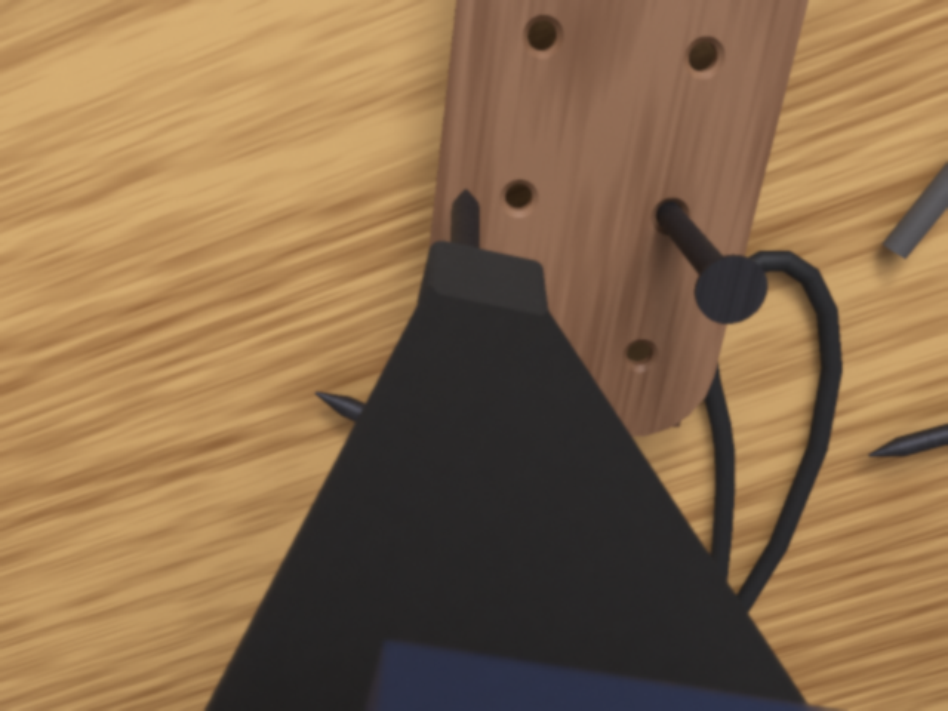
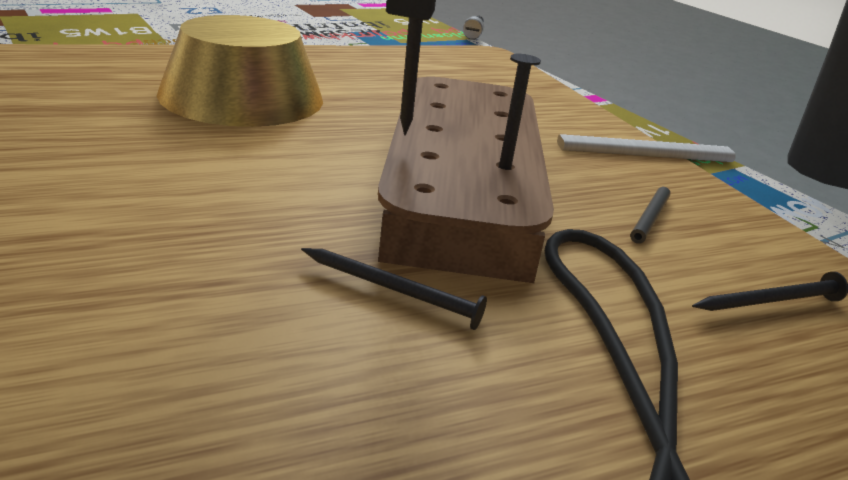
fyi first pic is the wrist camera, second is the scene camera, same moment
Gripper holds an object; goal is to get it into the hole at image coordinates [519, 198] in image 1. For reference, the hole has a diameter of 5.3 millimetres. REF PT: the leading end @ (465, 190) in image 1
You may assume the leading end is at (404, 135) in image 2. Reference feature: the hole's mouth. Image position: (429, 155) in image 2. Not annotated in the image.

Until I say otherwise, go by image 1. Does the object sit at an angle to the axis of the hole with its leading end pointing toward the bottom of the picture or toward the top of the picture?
Up
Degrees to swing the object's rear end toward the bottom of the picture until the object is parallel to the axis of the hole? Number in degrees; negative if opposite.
-10
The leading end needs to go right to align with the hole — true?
Yes
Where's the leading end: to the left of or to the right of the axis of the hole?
Left
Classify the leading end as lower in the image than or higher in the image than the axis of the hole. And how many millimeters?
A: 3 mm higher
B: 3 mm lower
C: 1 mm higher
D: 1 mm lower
A
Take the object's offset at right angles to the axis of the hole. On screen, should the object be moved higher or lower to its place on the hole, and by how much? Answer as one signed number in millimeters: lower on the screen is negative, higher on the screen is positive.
-3 mm
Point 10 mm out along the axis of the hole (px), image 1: (523, 212)
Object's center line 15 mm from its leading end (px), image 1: (465, 226)
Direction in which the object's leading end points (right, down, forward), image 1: [0.00, -0.55, 0.83]
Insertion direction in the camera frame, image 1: [-0.03, -0.40, 0.92]
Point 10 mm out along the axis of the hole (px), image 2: (433, 131)
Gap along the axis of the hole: 6 mm
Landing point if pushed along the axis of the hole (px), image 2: (403, 149)
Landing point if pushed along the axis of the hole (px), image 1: (465, 182)
